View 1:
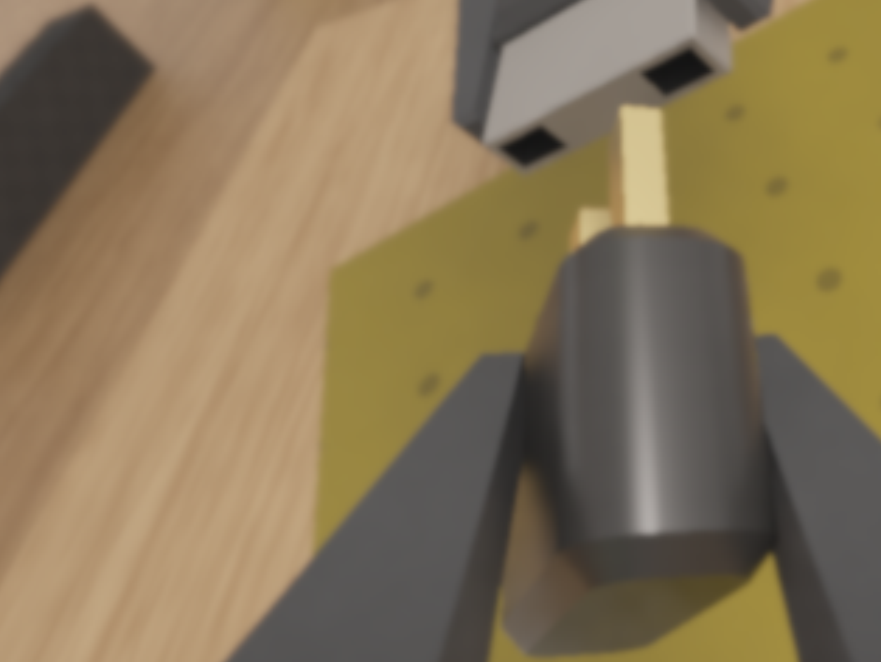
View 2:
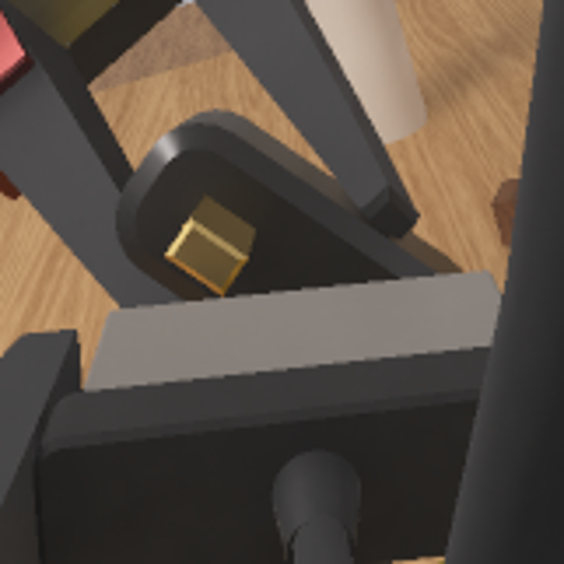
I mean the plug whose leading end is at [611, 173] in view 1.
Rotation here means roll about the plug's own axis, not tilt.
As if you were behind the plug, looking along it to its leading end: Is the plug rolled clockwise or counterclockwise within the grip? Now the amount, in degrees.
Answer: clockwise, 14 degrees

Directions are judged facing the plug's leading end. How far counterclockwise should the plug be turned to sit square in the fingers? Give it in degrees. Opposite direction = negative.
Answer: -14
